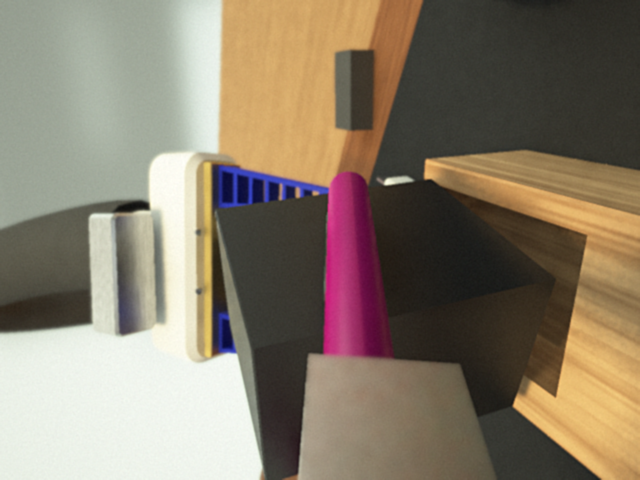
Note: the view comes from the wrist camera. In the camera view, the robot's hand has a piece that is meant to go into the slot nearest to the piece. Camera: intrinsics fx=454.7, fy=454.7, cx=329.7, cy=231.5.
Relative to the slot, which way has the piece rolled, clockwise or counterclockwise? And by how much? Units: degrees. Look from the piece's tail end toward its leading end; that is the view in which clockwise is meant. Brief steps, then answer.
Across its leading end, its midline runs from (458, 335) to (483, 220)
Matched to the slot, that would run from (466, 343) to (474, 214)
So it's rolled about 12° clockwise
=> Clockwise, 12 degrees
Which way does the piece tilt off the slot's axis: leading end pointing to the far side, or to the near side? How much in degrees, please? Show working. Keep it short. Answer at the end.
Leading end at (470, 282)
50 mm back along its center line: (313, 317)
If it were straight, that would be at (319, 317)
The difference has a component of 7.3 px to the far side
At about 1.25 px/mm, that's 7.3 / 1.25 = 5.8 mm
Its tail end leans asin(5.8 / 50) = 7° that way, so its leading end points to the near side
=> Near side, 7 degrees
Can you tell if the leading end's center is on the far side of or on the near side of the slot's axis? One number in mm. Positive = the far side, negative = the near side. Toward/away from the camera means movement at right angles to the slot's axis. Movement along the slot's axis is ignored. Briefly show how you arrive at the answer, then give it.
Leading end at (470, 282), slot at (487, 277)
Gap along the axis ≈ 5.5 mm
Pushed straight in, it lands at (484, 279)
Its miss has a component of 3.4 px to the far side
Scale that way ≈ 2.21 px/mm
Offset = 3.4 / 2.21 = 1.5 mm
=> 1.5
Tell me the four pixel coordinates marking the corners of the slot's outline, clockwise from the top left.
(433, 183), (587, 235), (556, 398), (425, 303)
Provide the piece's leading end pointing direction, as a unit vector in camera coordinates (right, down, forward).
[0.95, -0.16, 0.28]
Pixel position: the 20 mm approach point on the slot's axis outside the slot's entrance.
(433, 289)
